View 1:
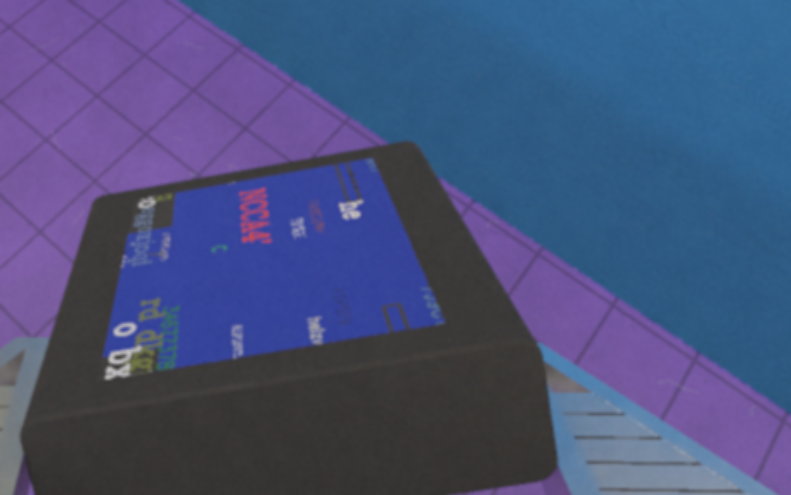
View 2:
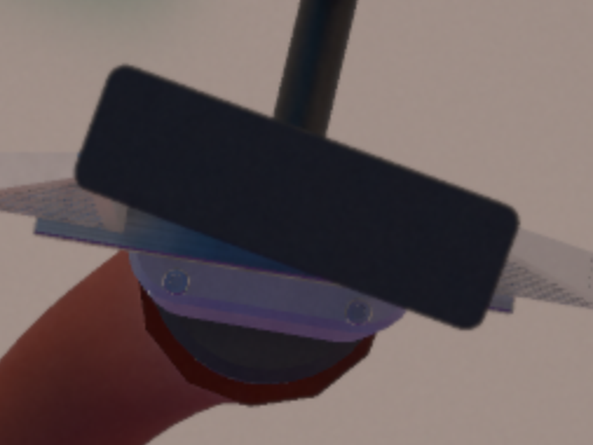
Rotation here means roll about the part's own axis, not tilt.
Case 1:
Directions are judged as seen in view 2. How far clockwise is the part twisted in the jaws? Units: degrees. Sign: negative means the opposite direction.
11
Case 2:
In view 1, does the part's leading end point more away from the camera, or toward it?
Away
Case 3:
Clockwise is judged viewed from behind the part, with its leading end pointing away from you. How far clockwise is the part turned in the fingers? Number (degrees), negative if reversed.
-11
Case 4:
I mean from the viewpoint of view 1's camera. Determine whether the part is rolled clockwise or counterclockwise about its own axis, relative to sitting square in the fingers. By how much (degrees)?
Counterclockwise, 11°
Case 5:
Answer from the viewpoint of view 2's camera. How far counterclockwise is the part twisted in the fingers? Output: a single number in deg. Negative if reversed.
-11
